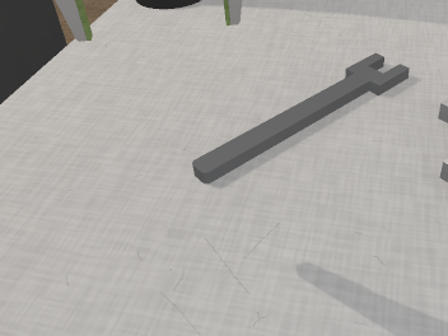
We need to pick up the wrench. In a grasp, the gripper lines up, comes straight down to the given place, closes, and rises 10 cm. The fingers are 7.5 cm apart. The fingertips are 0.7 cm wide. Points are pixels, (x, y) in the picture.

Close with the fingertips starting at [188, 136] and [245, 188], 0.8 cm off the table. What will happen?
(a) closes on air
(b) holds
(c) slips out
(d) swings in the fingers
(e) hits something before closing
d
